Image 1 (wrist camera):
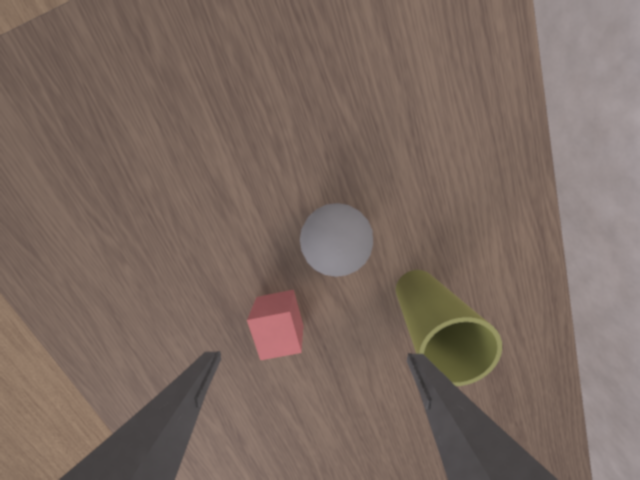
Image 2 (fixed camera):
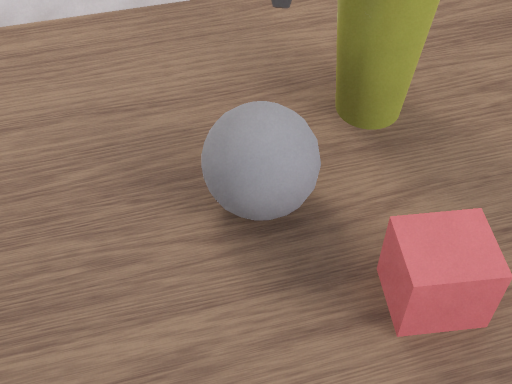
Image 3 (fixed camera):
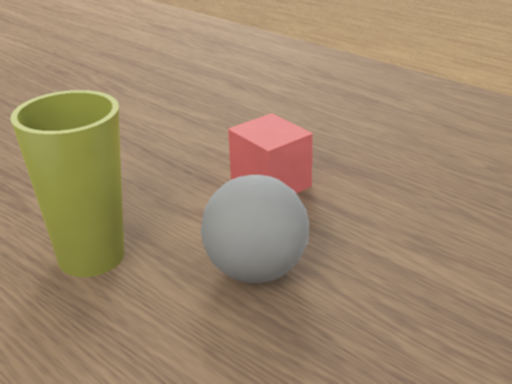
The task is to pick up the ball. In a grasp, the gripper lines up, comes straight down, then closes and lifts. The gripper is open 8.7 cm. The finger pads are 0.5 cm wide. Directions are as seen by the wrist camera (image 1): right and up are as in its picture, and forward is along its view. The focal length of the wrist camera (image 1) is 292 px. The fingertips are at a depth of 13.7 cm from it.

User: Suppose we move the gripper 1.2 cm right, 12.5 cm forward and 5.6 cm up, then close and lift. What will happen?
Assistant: It's held firmly, and lifts cleanly.

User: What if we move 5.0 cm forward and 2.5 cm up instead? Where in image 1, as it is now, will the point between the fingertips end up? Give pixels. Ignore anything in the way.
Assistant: (315, 286)

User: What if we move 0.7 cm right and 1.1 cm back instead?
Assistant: (329, 365)

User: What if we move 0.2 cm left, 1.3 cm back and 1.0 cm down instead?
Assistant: (310, 390)

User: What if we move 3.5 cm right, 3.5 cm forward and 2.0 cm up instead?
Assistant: (374, 298)
